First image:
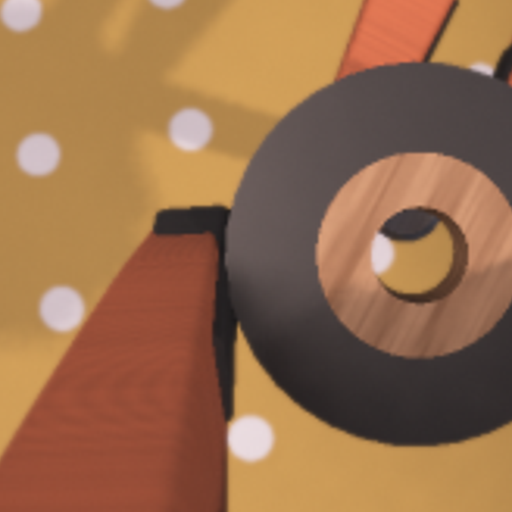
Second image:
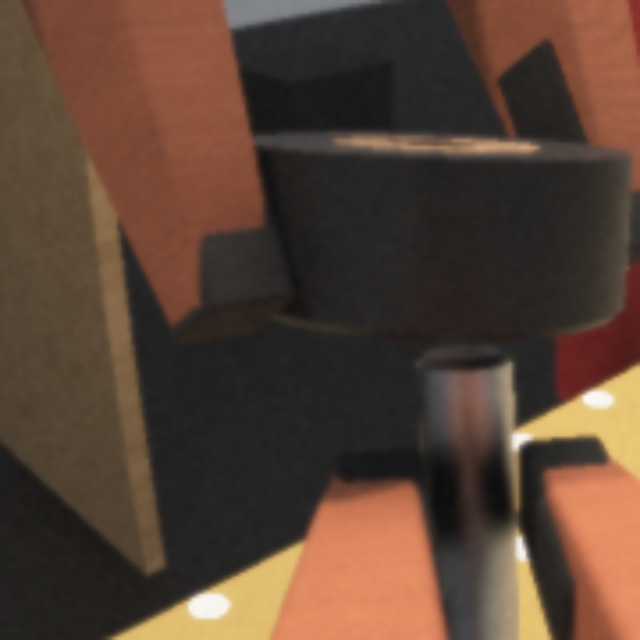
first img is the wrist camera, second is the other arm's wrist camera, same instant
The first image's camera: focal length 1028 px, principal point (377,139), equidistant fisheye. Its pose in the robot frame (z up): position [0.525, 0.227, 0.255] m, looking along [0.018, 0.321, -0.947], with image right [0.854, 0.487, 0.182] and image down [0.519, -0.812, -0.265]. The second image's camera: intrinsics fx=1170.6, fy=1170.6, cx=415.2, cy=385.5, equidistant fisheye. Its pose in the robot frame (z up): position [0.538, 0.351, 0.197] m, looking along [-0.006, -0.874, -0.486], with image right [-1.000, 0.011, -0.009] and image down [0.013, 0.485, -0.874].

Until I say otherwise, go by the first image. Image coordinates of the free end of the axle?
(406,203)
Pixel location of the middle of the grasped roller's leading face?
(411,251)
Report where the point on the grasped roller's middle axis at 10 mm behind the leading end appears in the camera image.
(417,254)
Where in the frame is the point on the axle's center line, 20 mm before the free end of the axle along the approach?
(426,218)
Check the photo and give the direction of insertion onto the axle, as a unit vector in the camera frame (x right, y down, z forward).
[-0.06, 0.00, 1.00]
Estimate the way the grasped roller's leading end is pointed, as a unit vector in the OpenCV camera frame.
[-0.02, 0.09, 1.00]
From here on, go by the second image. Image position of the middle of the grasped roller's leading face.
(430,299)
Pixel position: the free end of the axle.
(463,351)
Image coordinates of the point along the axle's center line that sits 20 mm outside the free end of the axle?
(452,126)
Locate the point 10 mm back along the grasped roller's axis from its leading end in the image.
(434,191)
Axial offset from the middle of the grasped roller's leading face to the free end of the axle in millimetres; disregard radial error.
4.3 mm
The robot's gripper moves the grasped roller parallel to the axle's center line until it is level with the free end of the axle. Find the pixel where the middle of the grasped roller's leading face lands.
(432,345)
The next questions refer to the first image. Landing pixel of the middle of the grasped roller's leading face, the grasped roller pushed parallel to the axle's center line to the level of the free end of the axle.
(407,247)
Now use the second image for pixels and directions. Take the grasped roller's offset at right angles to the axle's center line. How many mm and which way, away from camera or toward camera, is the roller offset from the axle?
3.9 mm away from the camera.
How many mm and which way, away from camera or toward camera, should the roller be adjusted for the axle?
3.9 mm toward the camera.
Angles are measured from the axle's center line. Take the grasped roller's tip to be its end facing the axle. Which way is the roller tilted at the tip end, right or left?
Left
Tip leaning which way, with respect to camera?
Away from the camera.
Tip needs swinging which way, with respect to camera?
Toward the camera.
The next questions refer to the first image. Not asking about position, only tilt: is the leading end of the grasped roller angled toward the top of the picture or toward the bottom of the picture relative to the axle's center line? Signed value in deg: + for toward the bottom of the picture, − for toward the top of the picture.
+5
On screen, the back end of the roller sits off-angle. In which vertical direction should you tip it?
Down
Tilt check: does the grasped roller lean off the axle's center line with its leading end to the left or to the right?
right
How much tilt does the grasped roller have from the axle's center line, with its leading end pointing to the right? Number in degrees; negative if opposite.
+2
